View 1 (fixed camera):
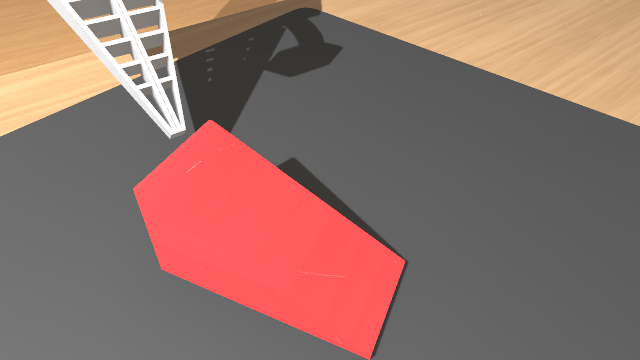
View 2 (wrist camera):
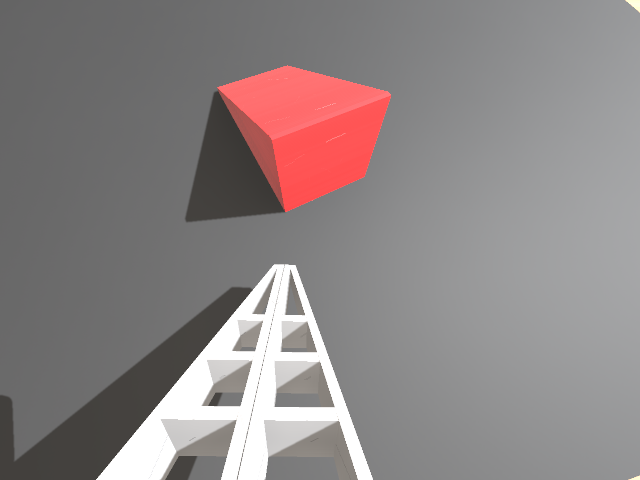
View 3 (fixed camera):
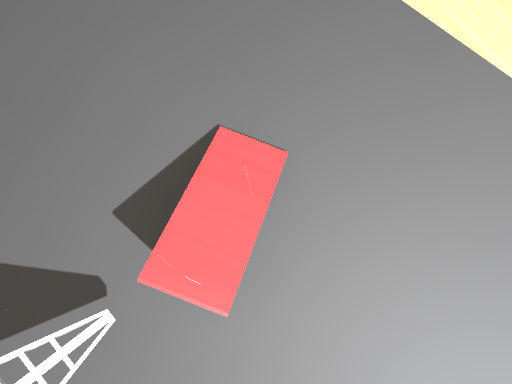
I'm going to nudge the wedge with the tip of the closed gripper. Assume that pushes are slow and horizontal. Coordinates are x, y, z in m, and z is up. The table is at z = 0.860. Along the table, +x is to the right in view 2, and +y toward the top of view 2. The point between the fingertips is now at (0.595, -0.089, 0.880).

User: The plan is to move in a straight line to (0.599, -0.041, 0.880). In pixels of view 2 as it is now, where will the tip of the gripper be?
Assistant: (299, 167)

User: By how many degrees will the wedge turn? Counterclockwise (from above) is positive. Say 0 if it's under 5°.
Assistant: 0

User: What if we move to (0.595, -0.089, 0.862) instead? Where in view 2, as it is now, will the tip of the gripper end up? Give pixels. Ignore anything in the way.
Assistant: (288, 283)

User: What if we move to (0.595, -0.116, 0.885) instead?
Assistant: (278, 353)
